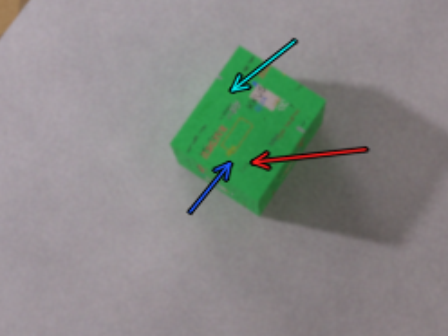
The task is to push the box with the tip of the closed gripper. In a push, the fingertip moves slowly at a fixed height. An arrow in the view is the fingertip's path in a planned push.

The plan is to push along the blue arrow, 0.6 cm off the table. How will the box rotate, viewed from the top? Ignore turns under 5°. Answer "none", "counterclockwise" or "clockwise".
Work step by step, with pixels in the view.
The push goes from [190, 211] to [229, 163].
In the view, it goes mostly up.
The center of mass is at [249, 133]. Projected to the push's height, it's at [250, 141].
The push's line passes through the center of mass.
Pushing up, through the center of mass, slides it with almost no turn.
Answer: none
